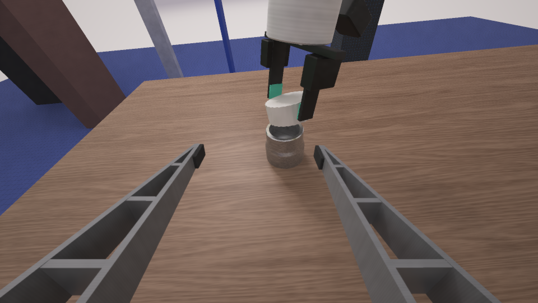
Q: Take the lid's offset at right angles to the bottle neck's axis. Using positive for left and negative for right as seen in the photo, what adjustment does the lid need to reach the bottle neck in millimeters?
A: +8.7 mm
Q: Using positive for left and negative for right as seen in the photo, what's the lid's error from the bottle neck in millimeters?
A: -8.7 mm
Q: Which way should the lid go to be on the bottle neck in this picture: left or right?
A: left
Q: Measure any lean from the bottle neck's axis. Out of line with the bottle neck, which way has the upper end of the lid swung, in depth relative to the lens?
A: Away from the lens
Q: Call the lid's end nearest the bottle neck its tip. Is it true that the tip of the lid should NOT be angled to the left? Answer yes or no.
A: no
